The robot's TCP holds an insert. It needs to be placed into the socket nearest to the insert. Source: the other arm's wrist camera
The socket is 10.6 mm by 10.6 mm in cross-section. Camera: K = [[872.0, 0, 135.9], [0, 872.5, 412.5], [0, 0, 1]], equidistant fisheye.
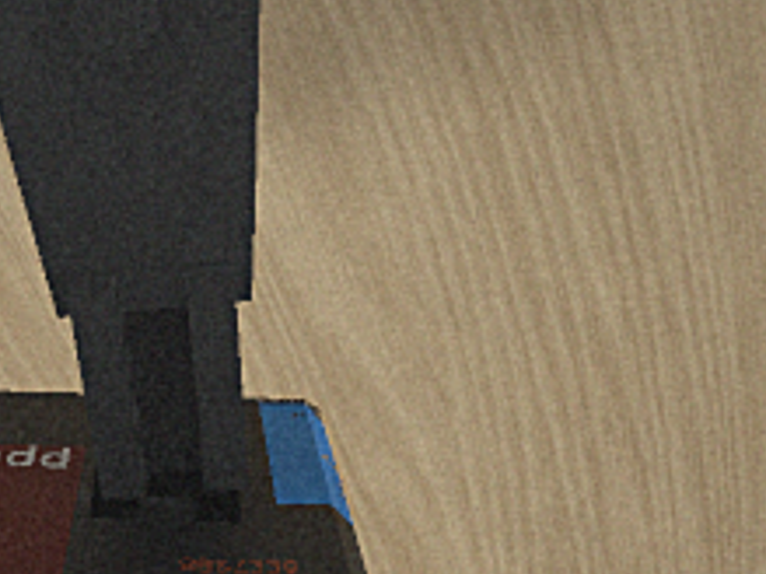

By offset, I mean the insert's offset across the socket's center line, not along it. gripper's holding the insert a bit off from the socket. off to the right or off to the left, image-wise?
to the right
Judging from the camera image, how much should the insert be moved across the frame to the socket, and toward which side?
0.6 mm toward the left
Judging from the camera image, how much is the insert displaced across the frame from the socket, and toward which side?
0.6 mm toward the right
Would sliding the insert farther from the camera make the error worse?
Yes
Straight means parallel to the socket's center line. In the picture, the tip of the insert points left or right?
right
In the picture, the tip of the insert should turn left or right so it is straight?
left
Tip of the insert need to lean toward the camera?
Yes
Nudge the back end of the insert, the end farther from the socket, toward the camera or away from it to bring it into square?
Away from it
